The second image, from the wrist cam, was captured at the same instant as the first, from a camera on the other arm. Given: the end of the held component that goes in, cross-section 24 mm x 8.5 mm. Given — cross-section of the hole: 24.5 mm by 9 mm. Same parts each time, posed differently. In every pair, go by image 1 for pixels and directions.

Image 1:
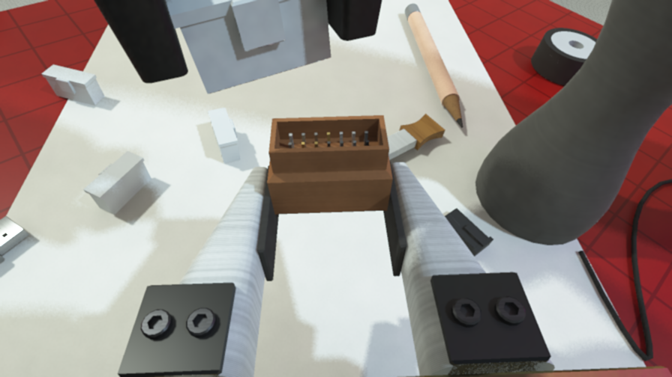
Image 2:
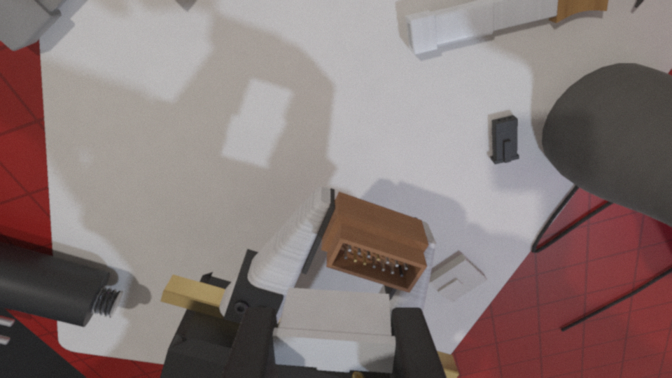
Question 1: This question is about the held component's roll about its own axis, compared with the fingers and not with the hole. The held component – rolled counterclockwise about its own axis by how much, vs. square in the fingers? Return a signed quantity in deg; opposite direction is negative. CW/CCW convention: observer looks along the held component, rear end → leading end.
-1

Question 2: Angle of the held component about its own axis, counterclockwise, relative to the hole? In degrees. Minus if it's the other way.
21

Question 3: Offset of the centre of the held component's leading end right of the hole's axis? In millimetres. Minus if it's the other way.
-11.6

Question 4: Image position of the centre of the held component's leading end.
(265, 64)

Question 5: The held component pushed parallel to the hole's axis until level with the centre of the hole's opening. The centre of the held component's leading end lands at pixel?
(278, 134)

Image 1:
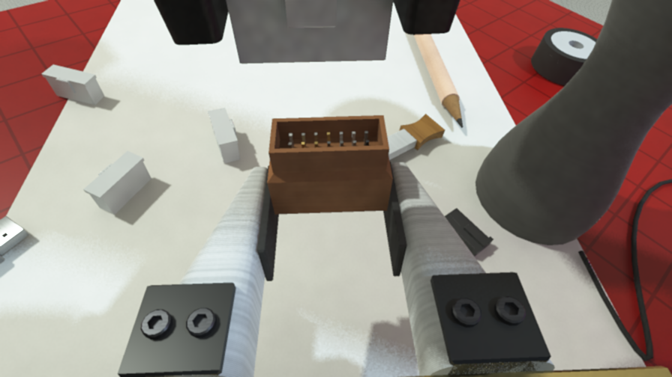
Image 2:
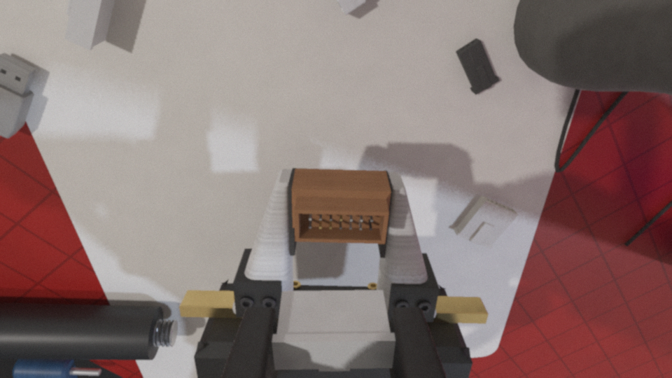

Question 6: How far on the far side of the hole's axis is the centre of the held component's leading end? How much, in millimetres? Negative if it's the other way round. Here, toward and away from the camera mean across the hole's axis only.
-4.6

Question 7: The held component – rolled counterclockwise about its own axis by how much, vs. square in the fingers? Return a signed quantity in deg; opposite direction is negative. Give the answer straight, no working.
0

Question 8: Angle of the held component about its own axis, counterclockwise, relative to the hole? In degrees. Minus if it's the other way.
1

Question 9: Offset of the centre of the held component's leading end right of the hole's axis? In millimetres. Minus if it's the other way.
-2.3

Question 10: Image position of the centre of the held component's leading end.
(312, 49)

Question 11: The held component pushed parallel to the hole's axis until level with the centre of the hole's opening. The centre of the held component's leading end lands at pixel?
(319, 147)
